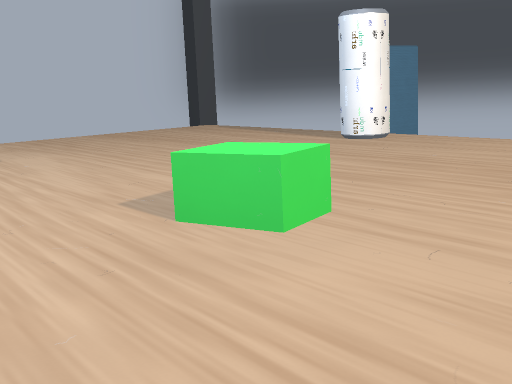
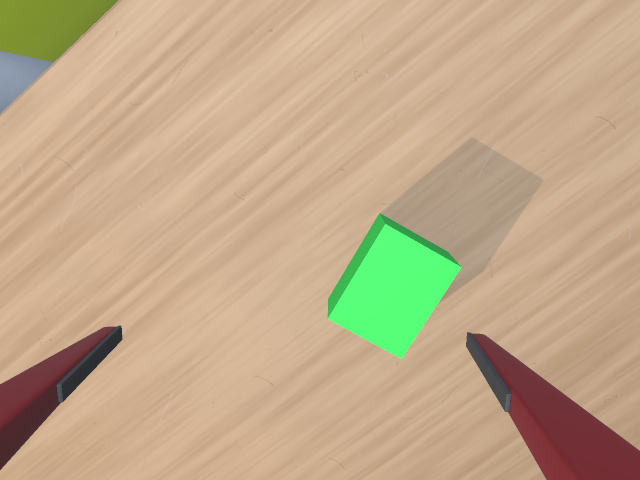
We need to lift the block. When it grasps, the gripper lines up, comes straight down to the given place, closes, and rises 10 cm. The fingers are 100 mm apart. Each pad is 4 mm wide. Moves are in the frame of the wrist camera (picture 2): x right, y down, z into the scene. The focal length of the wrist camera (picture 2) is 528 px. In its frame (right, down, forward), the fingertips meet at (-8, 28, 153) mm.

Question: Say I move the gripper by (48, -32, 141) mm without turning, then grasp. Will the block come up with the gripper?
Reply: No

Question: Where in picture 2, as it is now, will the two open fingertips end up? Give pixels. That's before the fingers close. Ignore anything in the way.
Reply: (302, 230) and (482, 233)

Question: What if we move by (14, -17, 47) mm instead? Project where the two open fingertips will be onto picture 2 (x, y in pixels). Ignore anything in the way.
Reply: (204, 267) and (468, 271)

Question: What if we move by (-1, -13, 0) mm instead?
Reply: (119, 286) and (463, 292)
